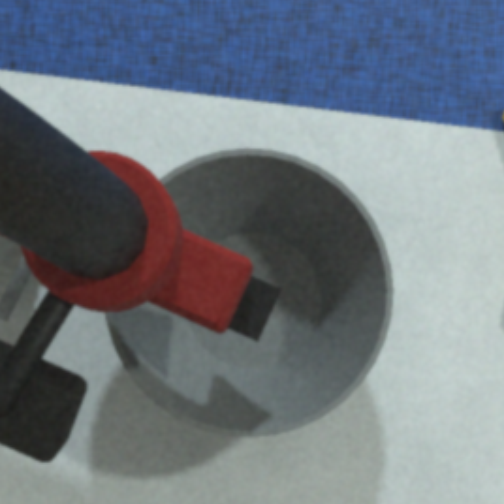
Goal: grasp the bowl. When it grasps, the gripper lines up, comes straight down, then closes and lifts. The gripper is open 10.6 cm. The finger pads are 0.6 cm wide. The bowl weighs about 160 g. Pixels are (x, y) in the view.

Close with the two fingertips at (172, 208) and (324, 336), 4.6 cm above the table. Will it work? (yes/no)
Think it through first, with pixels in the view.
Way in: a finger hits the bowl at (163, 185).
Answer: no
